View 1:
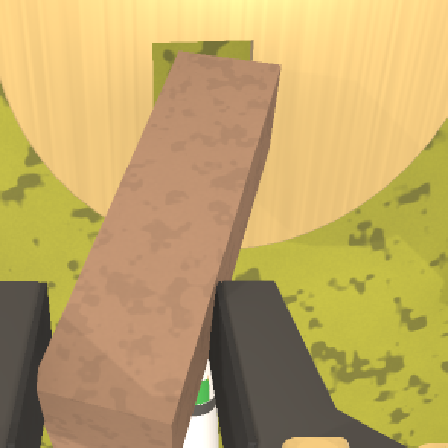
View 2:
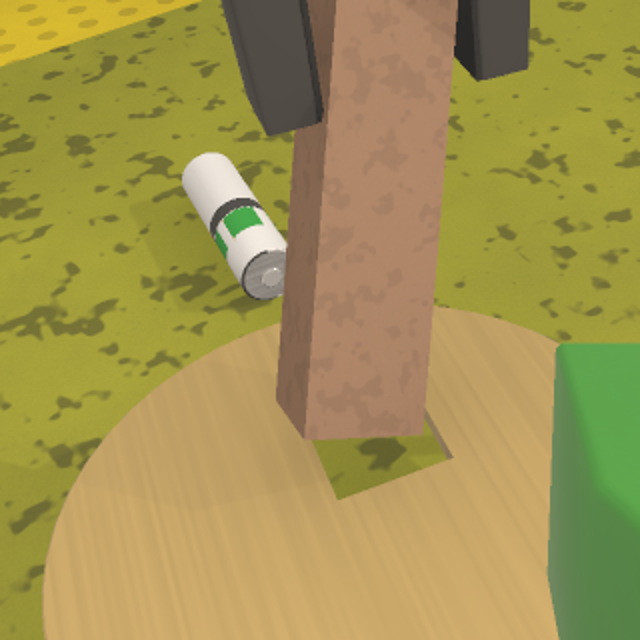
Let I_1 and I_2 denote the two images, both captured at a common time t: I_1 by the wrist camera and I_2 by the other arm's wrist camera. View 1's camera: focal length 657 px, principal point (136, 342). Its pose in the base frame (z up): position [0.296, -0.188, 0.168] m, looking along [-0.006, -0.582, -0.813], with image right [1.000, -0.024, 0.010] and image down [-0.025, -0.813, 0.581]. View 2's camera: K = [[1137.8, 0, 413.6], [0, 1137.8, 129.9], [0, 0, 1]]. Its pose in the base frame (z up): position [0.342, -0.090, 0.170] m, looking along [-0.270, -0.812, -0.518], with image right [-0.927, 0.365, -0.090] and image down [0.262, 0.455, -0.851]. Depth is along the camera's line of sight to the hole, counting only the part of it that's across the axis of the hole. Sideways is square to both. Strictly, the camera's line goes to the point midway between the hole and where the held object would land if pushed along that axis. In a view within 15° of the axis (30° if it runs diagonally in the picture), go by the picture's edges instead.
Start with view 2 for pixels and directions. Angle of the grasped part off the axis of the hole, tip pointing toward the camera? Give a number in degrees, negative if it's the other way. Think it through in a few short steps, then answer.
If it were straight, the grasped part would be seen about 45° from end-on
It's seen about 71° from end-on
Its rear end leans 71 - 45 = 26° away from the camera, so its tip points toward the camera
Answer: 26
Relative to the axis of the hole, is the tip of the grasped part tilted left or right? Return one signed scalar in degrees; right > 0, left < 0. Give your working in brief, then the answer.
Tip at (346, 416)
50 mm back along its center line: (369, 118)
If it were straight, that would be at (305, 166)
The difference has a component of 73.8 px right
At about 6.53 px/mm, that's 73.8 / 6.53 = 11.3 mm
Its rear end leans asin(11.3 / 50) = 13° that way, so its tip points left
Answer: -13
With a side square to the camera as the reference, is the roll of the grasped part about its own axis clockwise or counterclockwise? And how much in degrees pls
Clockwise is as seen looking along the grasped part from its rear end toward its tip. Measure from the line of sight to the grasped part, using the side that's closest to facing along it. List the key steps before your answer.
Across its tip, its midline runs from (289, 419) to (402, 414)
Square to the camera, that would run from (287, 413) to (406, 420)
So it's rolled about 18° counterclockwise
Answer: 18 degrees counterclockwise
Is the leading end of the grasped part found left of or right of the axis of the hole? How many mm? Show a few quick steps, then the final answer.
Tip at (346, 416), hole at (375, 436)
Gap along the axis ≈ 6.8 mm
Pushed straight in, it lands at (351, 445)
Its miss has a component of 24.9 px left
Scale that way ≈ 5.9 px/mm
Offset = 24.9 / 5.9 = 4.2 mm
Answer: 4.2 mm left
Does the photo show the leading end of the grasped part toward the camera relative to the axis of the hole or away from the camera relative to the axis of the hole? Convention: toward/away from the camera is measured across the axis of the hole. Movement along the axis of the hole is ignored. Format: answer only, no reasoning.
toward
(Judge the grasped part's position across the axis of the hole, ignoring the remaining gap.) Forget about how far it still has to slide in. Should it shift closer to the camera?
No
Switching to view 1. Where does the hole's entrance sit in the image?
(201, 94)
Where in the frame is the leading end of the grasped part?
(226, 102)
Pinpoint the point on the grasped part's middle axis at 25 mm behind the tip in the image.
(195, 189)
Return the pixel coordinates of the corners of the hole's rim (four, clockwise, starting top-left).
(152, 42), (254, 40), (246, 140), (153, 143)
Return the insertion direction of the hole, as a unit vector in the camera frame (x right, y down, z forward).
[-0.01, -0.58, 0.81]
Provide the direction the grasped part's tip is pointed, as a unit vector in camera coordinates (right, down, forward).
[0.30, -0.81, 0.50]
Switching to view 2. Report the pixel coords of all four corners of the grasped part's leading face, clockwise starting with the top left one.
(275, 400), (384, 396), (422, 434), (304, 440)
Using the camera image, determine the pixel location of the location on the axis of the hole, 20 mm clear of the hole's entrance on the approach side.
(362, 348)
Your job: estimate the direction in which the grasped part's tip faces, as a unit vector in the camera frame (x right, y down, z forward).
[-0.08, 0.99, 0.07]
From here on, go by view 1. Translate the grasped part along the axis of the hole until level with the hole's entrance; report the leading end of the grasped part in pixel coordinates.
(222, 92)
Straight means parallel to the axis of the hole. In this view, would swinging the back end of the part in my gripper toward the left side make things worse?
Yes
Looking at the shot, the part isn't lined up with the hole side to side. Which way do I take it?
Left
